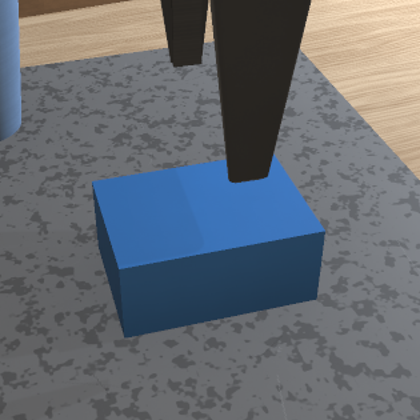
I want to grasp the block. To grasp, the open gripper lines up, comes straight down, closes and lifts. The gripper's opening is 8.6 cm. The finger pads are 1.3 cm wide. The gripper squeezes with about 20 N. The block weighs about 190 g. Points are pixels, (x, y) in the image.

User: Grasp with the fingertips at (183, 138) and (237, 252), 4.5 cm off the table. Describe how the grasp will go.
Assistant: The fingers miss it, and close on air.
